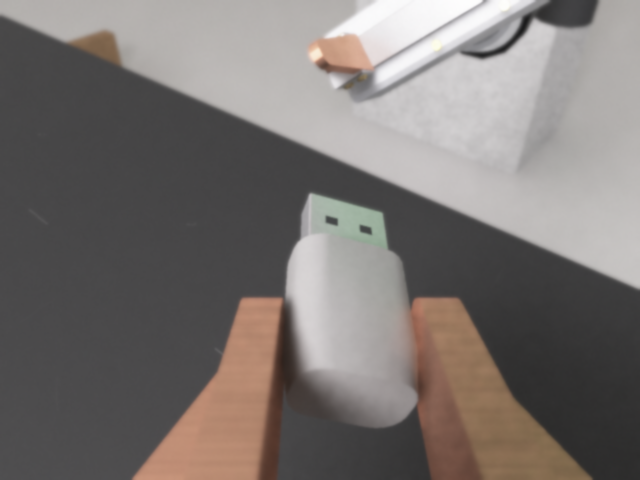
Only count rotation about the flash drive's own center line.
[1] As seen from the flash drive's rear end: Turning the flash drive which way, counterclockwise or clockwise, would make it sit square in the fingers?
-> Counterclockwise
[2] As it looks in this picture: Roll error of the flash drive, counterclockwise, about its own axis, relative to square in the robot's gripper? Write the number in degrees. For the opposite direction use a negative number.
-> -18
